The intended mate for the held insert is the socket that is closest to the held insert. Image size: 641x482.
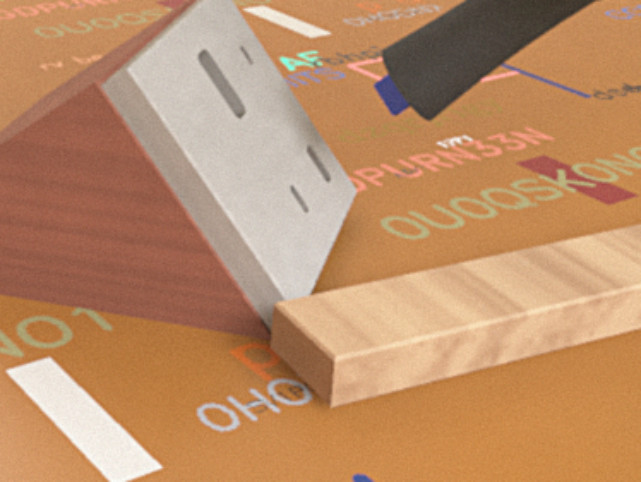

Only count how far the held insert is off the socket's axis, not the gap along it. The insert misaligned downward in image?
No

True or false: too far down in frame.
False

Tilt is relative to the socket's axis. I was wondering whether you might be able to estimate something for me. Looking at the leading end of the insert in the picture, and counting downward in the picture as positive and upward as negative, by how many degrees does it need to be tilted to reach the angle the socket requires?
-5°

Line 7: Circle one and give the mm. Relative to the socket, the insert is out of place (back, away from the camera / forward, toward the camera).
Forward, toward the camera, 3.6 mm

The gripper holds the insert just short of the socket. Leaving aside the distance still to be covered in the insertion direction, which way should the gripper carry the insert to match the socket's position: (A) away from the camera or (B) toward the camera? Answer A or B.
A
